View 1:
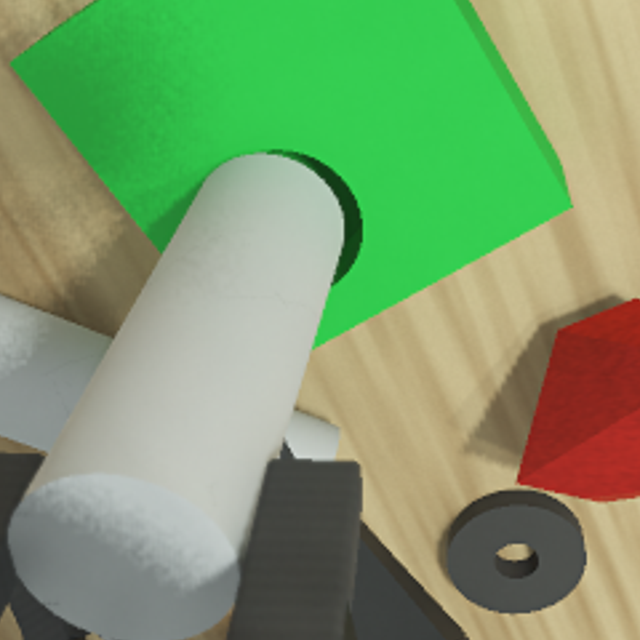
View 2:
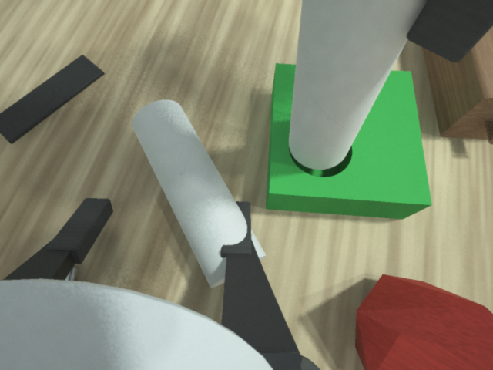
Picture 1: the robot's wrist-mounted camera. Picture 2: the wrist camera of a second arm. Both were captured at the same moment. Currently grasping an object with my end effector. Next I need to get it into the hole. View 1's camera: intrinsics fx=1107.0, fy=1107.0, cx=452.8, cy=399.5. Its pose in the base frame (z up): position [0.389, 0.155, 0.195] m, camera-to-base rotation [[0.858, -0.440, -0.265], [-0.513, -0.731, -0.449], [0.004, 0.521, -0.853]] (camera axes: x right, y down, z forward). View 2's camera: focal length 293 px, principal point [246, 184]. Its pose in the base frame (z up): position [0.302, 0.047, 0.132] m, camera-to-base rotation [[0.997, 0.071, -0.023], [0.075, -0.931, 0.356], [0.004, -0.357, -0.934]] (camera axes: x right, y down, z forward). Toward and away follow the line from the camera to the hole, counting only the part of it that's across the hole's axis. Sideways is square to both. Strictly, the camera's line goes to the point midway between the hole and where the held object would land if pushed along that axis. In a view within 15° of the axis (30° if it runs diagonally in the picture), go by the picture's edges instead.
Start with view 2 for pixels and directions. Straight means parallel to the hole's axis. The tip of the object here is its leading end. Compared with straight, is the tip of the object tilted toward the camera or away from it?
The tip is tilted 3.6° away from the camera.
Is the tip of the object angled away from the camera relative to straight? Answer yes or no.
yes
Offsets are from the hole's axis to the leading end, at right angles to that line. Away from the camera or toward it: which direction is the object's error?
Away from the camera.
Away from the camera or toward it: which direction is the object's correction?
Toward the camera.
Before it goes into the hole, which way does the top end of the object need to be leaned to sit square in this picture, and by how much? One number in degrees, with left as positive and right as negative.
-4.2°
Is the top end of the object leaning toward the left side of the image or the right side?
Left side
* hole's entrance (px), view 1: [283, 227]
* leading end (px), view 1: [270, 224]
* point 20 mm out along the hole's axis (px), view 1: [266, 278]
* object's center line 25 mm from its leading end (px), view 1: [237, 301]
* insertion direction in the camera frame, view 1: [0.00, -0.52, 0.85]
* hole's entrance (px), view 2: [320, 148]
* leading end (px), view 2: [318, 142]
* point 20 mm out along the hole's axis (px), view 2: [333, 121]
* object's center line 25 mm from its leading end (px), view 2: [328, 107]
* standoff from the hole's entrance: 1.3 mm
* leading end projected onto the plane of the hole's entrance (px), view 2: [317, 143]
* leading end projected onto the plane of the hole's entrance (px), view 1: [271, 221]
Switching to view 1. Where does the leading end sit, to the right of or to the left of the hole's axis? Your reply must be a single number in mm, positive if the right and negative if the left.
-2.2
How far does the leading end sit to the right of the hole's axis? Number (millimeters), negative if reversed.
-2.2
